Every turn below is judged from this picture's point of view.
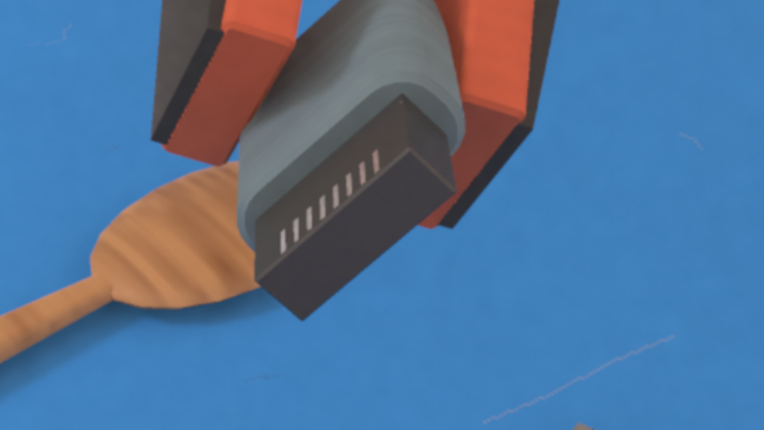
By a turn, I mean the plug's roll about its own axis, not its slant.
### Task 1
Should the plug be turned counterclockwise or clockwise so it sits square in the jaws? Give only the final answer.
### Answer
Counterclockwise

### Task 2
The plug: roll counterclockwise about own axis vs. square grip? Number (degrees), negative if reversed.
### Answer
-26
